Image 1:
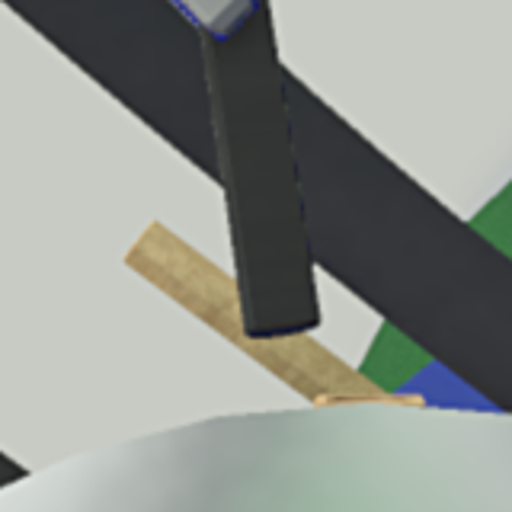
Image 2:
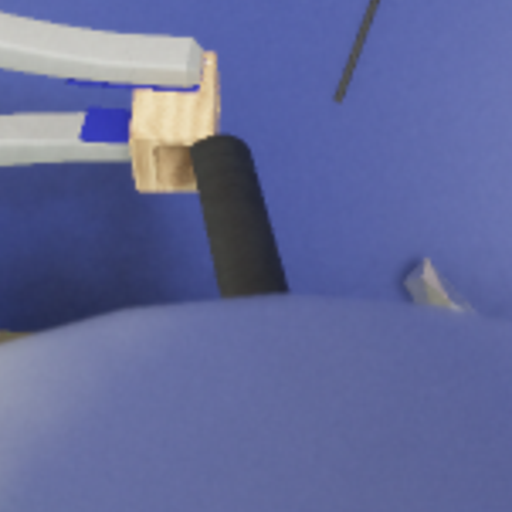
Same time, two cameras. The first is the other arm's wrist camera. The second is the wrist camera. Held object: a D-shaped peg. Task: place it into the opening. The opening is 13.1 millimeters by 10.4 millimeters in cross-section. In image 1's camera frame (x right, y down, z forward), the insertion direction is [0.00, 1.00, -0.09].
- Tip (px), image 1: [283, 330]
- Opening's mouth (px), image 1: [369, 399]
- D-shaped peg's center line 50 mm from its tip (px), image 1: [240, 46]
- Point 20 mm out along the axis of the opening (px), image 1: [368, 267]
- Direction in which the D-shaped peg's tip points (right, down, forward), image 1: [0.16, 0.95, -0.27]
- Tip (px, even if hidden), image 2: [216, 159]
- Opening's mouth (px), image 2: [174, 165]
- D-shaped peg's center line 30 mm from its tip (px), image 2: [245, 279]
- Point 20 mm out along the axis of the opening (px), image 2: [169, 250]
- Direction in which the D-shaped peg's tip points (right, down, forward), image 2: [-0.17, -0.59, 0.79]
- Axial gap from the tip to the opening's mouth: 10.1 mm
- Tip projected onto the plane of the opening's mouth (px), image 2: [217, 117]
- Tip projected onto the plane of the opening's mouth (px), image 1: [283, 394]
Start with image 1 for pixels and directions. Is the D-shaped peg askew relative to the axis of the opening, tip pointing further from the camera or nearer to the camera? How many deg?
Nearer, 11°
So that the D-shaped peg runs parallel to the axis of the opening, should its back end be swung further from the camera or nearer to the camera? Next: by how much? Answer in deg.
Nearer, 11°
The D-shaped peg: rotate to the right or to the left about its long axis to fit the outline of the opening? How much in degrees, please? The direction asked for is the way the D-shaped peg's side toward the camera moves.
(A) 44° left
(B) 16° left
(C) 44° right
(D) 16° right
B
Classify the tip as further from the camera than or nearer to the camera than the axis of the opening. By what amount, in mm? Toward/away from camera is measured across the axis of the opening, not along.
Further, 9.8 mm
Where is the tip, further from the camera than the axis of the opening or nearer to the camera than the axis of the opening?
Further
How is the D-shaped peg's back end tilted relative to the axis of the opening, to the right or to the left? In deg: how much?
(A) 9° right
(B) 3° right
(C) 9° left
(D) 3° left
C
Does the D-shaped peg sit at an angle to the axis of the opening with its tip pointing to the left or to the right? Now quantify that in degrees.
Right, 9°
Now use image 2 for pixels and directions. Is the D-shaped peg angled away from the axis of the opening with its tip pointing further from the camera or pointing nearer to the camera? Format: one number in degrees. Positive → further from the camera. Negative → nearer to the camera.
+11
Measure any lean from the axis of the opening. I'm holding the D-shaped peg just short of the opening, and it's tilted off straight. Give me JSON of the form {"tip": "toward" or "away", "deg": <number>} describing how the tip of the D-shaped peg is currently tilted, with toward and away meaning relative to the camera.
{"tip": "away", "deg": 11}
